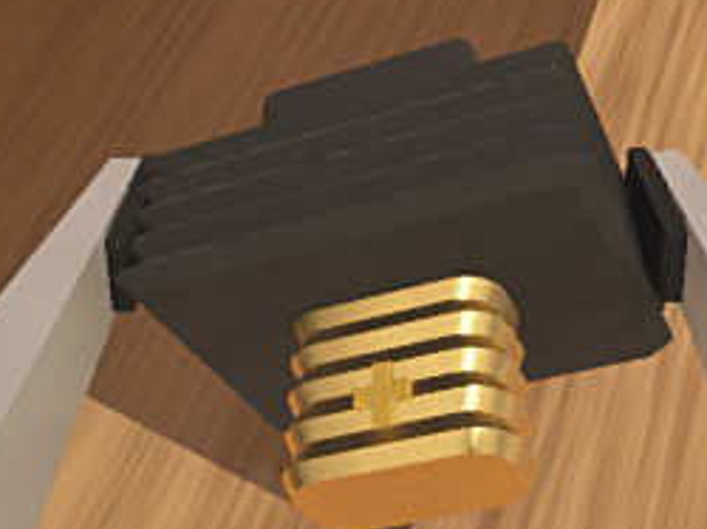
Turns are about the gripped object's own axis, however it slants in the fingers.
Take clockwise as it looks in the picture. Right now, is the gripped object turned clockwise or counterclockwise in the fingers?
counterclockwise

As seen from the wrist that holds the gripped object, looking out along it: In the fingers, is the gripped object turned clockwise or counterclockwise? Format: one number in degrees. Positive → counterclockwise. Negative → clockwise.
22

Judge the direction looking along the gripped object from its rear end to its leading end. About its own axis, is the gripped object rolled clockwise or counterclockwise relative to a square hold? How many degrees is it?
counterclockwise, 22 degrees
